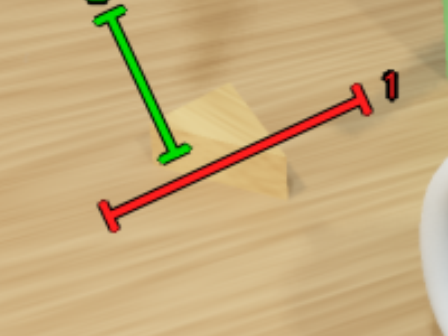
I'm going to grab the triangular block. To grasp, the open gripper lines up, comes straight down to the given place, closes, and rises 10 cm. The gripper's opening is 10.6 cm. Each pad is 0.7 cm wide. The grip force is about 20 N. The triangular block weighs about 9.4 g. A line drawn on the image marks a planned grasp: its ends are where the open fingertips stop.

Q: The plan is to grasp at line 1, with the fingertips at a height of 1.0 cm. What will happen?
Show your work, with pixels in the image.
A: Open fingertips: (108, 216) and (361, 99)
Way in: clear.
The fingers overlap it by 0.8 cm from their tips.
Width at the pads: 1.7 cm
Once gripped, the pads press on it about 20° from head-on.
Weight: about 9.4 g
Center of mass: (222, 141), 1.2 cm horizontally from the middle of where it's gripped
The pads can hold that.
Answer: It's held firmly, and lifts cleanly.
